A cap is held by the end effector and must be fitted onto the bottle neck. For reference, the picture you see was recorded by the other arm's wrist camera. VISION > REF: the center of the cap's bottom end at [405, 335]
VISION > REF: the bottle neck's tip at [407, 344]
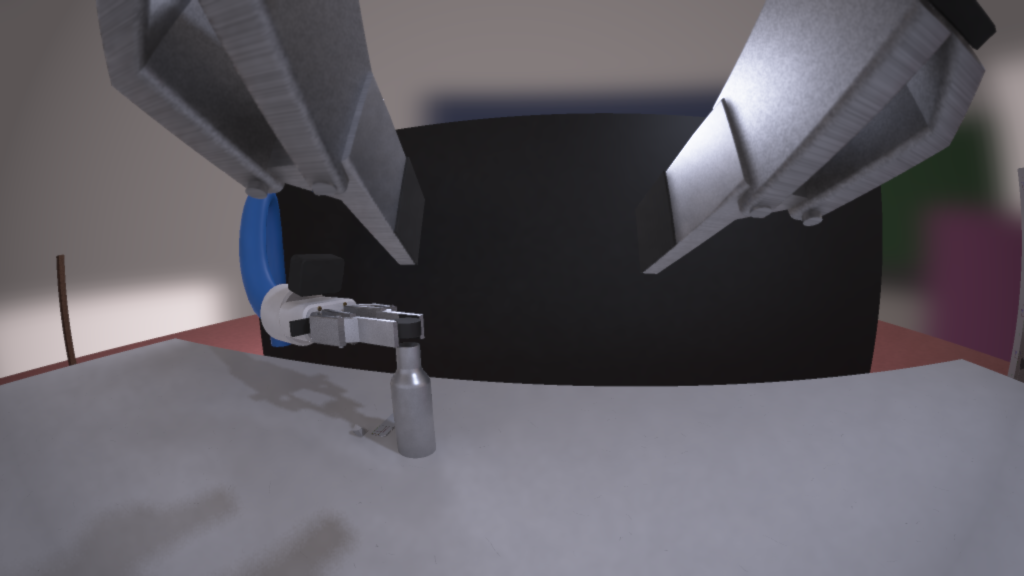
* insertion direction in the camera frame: [0.01, 0.99, 0.10]

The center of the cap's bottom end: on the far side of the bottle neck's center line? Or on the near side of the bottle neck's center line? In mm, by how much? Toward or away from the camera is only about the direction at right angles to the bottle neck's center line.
Can't tell exactly from this view: somewhere between 6 mm to the near side and 9 mm to the far side. I'd look again from closer, or from another side.
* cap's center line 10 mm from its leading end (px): [405, 323]
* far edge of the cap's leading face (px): [405, 331]
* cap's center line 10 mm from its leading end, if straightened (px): [405, 323]
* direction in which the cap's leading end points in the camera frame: [0.01, 0.99, 0.10]
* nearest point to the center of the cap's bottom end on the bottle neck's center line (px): [407, 336]
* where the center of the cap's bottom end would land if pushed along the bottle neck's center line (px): [406, 342]
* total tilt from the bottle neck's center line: 0°
